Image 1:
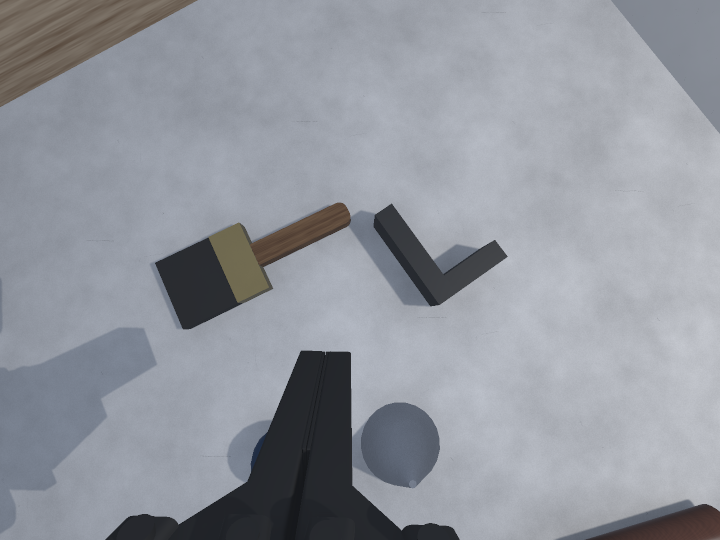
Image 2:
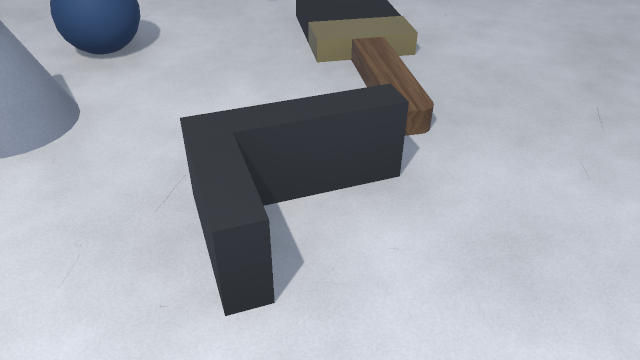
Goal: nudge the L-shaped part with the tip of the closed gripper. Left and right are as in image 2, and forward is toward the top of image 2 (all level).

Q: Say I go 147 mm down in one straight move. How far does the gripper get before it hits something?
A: All the way
